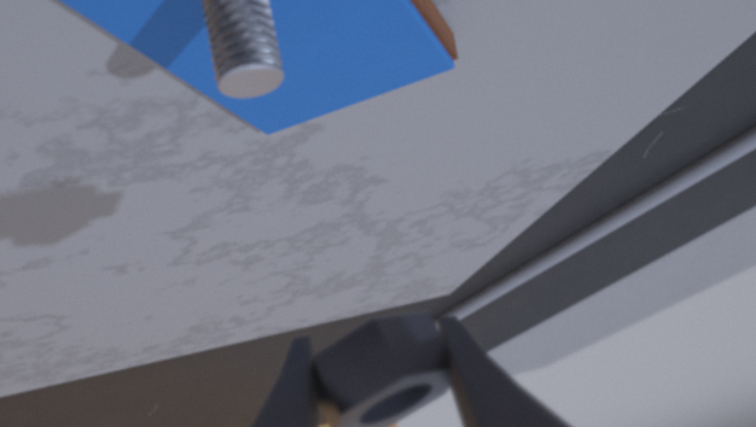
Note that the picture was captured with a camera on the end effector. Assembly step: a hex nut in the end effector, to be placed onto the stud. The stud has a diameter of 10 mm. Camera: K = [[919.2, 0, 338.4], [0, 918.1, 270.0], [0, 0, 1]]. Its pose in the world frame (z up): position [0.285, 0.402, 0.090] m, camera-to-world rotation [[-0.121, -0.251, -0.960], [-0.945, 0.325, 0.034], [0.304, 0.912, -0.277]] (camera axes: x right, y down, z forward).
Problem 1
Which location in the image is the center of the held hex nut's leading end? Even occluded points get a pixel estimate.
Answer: [367, 346]
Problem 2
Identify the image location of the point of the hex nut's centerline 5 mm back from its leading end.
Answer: [383, 380]
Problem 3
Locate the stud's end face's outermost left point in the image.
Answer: [218, 90]
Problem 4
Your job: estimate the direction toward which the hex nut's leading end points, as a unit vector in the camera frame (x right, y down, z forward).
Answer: [-0.41, -0.82, 0.41]
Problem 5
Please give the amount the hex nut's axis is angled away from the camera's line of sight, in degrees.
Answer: 71.1°
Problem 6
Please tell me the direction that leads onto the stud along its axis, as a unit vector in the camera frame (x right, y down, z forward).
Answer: [-0.19, -0.95, 0.24]
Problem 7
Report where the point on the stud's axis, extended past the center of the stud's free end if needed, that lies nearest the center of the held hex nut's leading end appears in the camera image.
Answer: [304, 363]
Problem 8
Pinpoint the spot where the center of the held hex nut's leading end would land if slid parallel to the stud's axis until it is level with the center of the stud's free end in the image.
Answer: [307, 61]
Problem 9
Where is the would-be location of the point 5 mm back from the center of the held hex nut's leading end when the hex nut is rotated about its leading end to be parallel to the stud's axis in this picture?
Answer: [375, 384]
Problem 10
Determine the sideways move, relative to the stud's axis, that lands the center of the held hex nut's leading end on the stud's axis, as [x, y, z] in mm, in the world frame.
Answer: [-2.5, 8.7, -1.1]
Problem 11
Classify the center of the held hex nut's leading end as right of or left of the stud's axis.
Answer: right
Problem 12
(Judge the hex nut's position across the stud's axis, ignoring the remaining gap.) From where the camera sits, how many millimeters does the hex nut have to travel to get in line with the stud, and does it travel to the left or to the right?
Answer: 8.5 mm, to the left
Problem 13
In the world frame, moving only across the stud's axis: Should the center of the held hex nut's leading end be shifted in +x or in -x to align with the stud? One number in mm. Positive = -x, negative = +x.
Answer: 2.5
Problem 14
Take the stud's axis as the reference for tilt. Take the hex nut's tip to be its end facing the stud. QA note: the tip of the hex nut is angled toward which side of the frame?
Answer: Left
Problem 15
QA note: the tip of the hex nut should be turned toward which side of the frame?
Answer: Right
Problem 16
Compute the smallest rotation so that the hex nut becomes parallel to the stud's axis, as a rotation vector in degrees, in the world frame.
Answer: [-15, -10, 1]
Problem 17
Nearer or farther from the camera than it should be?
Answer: nearer
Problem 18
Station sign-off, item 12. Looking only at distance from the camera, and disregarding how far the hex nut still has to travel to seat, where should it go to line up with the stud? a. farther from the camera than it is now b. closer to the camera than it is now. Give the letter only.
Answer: a
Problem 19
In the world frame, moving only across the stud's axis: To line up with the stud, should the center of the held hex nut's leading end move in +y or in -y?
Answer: +y
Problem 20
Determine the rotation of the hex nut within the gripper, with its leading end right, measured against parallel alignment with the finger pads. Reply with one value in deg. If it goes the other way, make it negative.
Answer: -17.6
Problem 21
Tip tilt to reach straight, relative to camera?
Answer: 11.2° toward the camera.
